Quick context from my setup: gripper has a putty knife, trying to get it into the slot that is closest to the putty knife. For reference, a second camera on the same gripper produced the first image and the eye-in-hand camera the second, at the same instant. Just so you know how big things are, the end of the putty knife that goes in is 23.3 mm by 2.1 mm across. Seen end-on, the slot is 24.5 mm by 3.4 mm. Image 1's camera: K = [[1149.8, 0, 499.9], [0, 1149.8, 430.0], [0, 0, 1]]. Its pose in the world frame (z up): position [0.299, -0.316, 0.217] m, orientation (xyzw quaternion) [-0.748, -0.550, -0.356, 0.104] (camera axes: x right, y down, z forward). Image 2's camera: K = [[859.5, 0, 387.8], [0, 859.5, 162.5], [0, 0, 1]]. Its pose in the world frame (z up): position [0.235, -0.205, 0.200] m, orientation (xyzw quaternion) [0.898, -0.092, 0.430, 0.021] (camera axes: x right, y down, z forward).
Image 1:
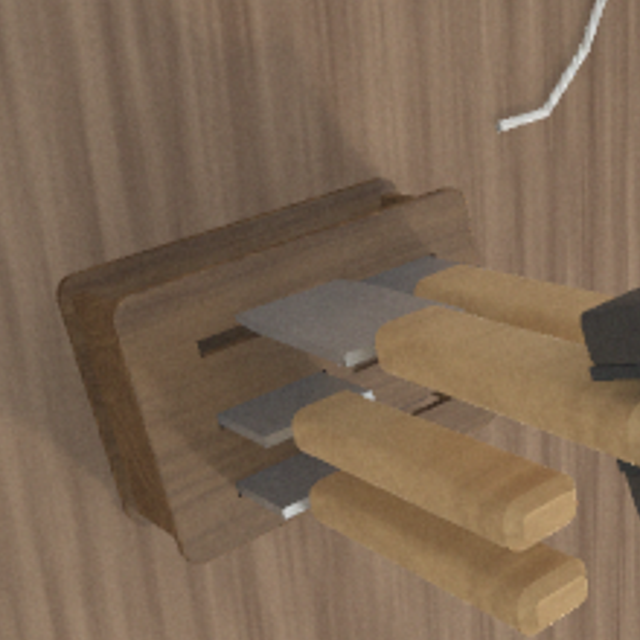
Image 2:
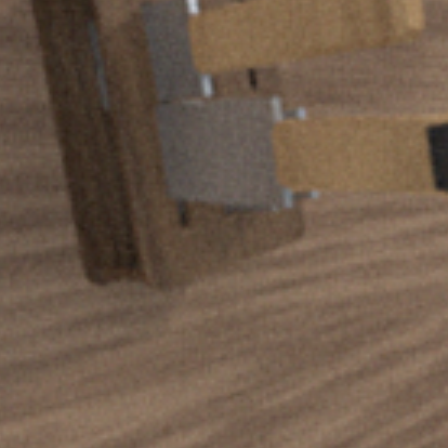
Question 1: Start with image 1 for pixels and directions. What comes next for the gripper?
Swing the putty knife's rear end 3° away from the camera, pivoting on its leading end. Shift the putty knife 6.9 mm down in the image and 4.0 mm towards the camera. Then guide it straight in.
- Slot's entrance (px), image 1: [257, 327]
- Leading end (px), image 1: [288, 299]
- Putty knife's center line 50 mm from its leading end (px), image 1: [436, 346]
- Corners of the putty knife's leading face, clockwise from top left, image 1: [234, 314], [338, 279], [339, 284], [235, 320]
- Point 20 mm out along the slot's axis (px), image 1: [314, 347]
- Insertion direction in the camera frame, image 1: [-0.65, -0.24, 0.72]
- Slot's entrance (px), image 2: [178, 177]
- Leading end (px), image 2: [163, 151]
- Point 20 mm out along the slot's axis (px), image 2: [232, 175]
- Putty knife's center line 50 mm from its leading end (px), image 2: [311, 153]
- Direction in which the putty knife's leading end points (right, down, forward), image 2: [-0.77, -0.02, 0.64]
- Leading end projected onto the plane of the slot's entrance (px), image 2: [161, 151]
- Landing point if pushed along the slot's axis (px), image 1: [286, 298]
